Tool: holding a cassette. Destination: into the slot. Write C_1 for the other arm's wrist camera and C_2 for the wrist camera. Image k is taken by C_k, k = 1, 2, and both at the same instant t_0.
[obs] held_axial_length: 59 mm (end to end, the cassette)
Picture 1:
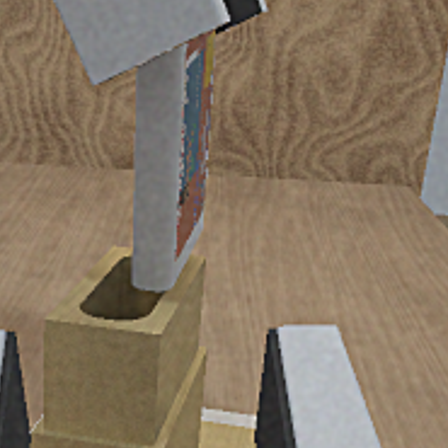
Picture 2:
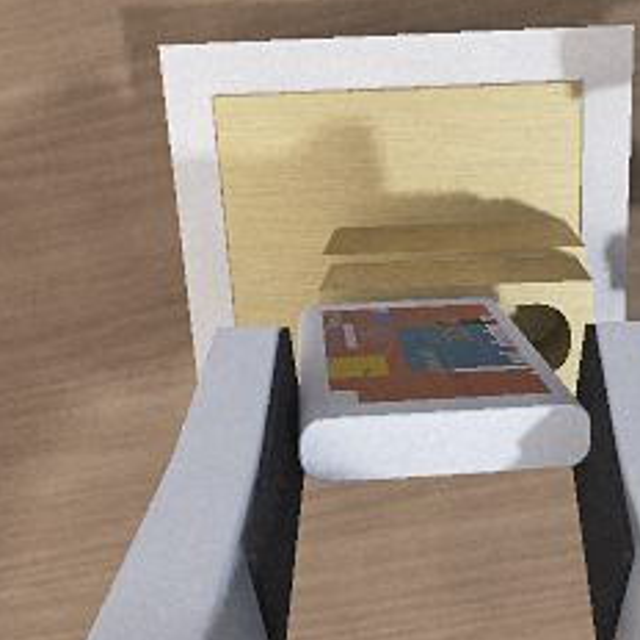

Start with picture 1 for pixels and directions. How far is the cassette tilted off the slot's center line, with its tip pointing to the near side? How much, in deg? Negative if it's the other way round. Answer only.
-7
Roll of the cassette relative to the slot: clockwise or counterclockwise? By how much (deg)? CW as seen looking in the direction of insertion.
Clockwise, 1°
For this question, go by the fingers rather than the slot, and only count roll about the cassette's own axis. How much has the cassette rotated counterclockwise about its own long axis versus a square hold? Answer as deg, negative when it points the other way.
0
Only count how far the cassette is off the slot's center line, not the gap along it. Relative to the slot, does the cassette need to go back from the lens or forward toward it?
Forward toward the lens, 9 mm.
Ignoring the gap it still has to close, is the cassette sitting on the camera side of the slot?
No
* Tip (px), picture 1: (169,254)
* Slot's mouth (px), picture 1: (133,284)
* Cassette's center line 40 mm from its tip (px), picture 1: (178,62)
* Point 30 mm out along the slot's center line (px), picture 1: (141,138)
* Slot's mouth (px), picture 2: (457,343)
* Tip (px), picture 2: (400,323)
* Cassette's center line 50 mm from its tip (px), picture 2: (438,417)
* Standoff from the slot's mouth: 4 mm
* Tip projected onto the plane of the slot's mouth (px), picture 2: (401,317)
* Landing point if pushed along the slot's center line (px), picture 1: (168,272)
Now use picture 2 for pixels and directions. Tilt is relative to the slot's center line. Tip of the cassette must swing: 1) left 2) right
2
